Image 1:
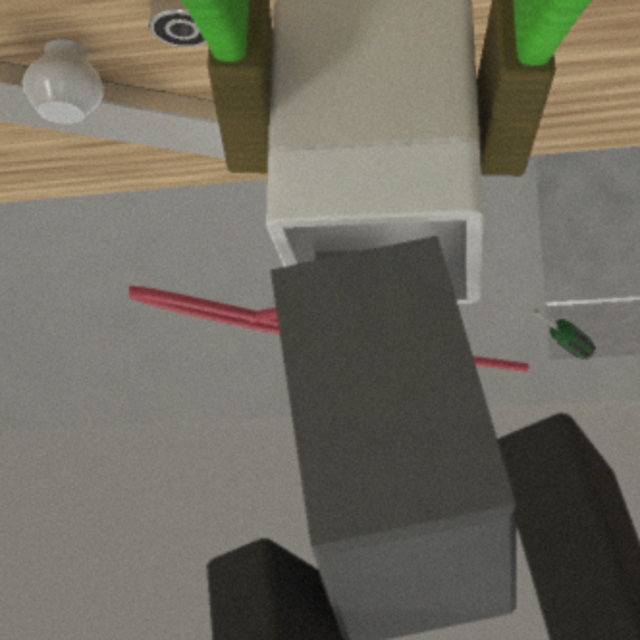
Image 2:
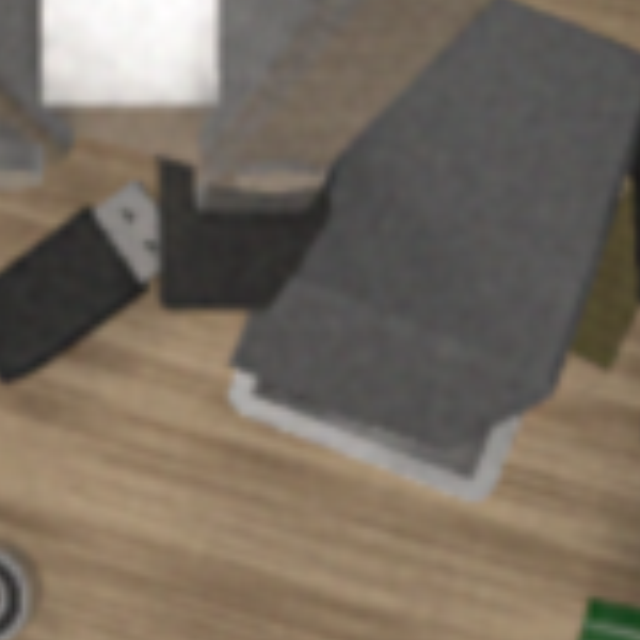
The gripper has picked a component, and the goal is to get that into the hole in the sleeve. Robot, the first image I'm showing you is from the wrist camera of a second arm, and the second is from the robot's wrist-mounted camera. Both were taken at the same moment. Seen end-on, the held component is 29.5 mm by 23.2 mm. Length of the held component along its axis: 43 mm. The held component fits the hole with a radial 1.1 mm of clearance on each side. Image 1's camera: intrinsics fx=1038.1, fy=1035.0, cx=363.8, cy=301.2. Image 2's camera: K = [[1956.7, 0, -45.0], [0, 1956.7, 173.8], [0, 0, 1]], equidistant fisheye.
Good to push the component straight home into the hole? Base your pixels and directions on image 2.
No. Tilt the component's rear end 17° left and 13° down in the image, pivoting on its leading end. Shift the component 0.2 cm right and 0.2 cm down in the image. Then slide it straight in.

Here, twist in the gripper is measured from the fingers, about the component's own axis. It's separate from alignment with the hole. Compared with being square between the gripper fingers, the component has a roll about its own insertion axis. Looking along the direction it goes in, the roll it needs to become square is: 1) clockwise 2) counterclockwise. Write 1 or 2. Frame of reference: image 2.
2

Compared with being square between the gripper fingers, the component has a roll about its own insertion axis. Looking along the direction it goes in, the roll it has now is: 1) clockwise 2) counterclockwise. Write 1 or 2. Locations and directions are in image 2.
1

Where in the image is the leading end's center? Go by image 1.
(365, 313)

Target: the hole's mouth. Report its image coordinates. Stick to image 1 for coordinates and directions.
(382, 266)

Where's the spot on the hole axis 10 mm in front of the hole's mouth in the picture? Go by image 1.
(383, 329)

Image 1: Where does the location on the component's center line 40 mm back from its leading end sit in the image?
(419, 561)

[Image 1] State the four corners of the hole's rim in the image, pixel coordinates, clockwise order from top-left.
(282, 227), (466, 219), (467, 299), (314, 305)

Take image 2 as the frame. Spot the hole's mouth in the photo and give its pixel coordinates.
(412, 296)

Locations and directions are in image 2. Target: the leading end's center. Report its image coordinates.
(386, 274)

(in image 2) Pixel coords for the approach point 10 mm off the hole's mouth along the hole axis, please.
(402, 300)

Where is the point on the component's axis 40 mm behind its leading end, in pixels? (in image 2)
(472, 177)

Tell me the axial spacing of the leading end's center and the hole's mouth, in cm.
0.8 cm

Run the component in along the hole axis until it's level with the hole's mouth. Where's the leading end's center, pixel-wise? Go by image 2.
(395, 272)

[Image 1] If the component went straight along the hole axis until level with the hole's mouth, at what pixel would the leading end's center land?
(364, 263)

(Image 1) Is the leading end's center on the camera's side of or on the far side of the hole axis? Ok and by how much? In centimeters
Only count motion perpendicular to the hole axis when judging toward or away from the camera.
Camera's side, 0.2 cm

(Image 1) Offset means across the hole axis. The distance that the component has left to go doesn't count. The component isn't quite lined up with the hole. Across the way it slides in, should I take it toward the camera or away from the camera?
away
